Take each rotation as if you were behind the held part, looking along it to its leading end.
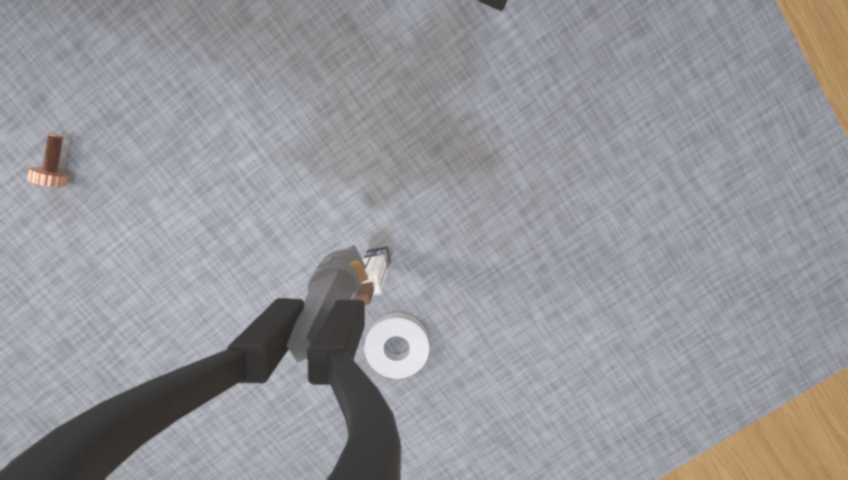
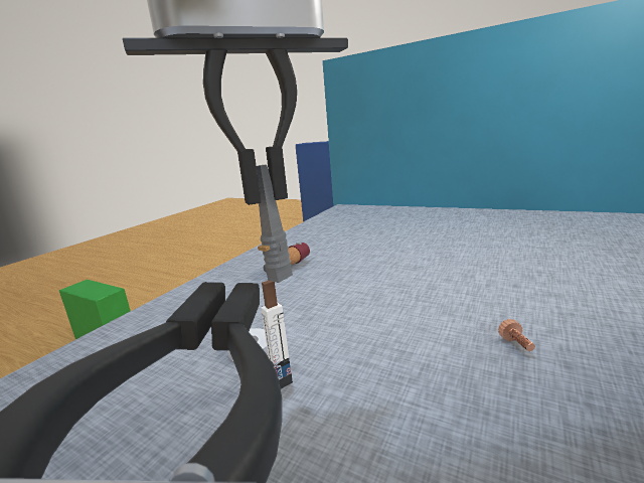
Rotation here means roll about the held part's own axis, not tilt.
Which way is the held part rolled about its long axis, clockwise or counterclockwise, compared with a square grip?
Counterclockwise

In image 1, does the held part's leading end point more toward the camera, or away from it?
Away

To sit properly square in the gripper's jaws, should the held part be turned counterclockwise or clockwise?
Clockwise
